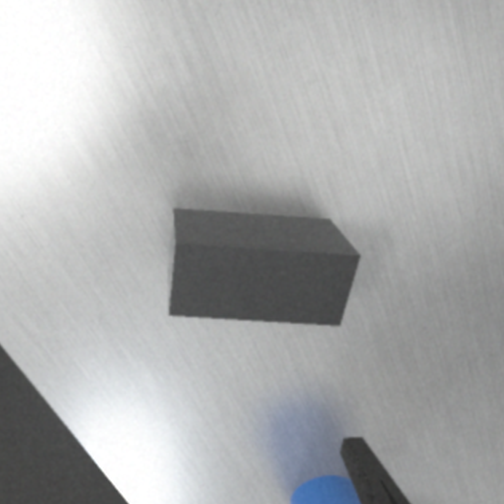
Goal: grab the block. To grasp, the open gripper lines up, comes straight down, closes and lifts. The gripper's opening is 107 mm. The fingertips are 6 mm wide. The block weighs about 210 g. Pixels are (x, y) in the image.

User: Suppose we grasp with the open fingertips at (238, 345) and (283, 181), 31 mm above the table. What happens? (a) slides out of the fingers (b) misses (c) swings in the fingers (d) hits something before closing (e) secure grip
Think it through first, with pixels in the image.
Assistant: Way in: clear.
The fingers overlap it by 24 mm from their tips.
Width at the pads: 44 mm
Once gripped, the pads press on it head-on.
Weight: about 210 g
Center of mass: (253, 264), 3 mm horizontally from the middle of where it's gripped
The pads can hold that.
Answer: e
